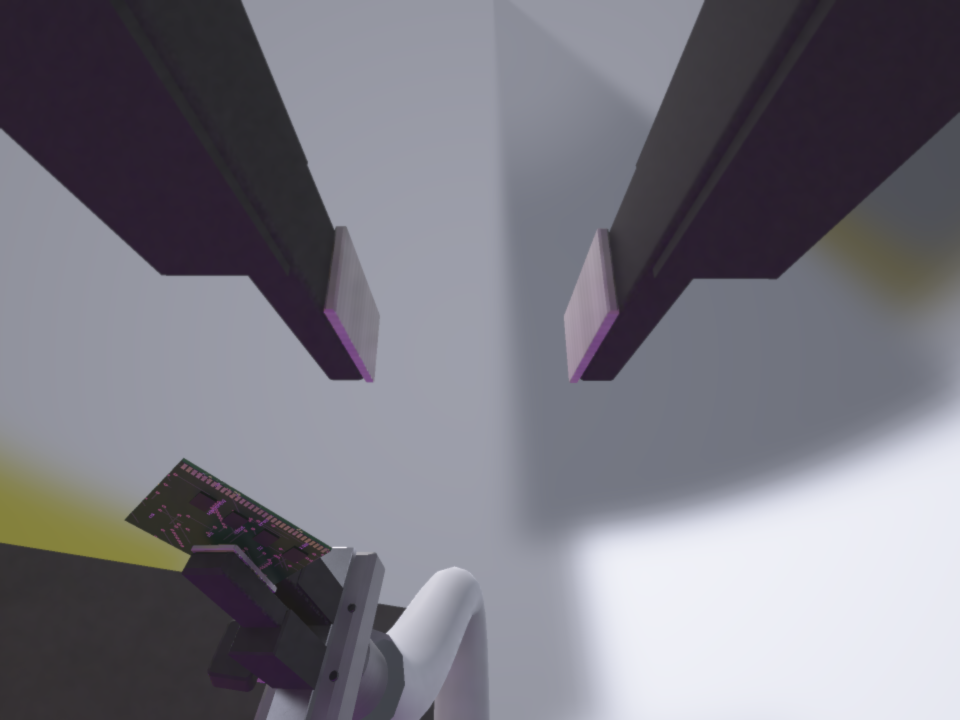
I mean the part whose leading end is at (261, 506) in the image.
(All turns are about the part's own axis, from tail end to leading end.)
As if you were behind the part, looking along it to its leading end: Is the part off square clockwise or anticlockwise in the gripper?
anticlockwise

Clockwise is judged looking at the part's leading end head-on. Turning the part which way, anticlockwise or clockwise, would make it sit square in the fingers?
anticlockwise

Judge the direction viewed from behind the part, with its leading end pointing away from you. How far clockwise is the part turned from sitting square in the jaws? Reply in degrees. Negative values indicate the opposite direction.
-5
